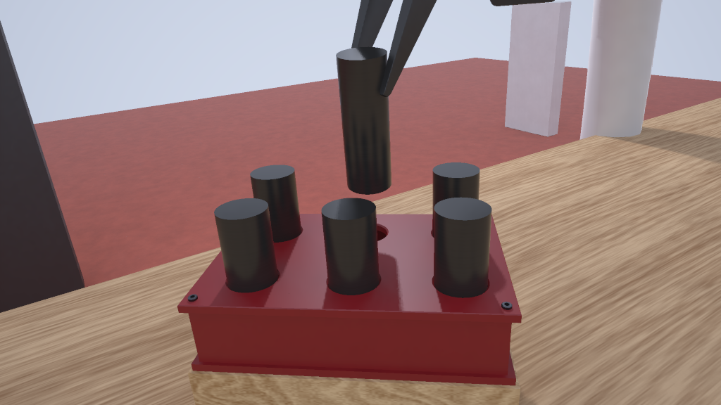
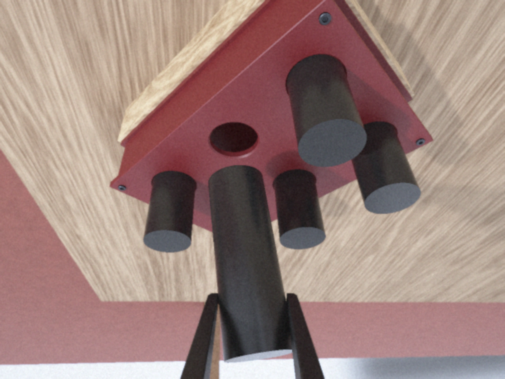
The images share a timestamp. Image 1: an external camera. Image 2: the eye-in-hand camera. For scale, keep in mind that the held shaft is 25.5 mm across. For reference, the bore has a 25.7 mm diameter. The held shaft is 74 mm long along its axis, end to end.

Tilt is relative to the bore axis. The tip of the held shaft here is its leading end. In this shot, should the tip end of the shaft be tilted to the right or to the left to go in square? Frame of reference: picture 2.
It should be tilted to the right.
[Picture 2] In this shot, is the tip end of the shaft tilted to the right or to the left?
It's tilted to the left.
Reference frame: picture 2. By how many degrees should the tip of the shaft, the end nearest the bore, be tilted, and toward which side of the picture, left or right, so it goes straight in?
5.9° to the right
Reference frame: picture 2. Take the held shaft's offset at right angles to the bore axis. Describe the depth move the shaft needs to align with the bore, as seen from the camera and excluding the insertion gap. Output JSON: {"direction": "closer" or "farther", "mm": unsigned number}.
{"direction": "farther", "mm": 4.5}
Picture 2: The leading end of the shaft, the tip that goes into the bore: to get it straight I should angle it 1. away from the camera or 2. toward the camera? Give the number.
1
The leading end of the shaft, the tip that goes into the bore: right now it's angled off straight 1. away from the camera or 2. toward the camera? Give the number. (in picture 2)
2
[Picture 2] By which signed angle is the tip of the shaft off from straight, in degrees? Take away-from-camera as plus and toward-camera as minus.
-5.2°
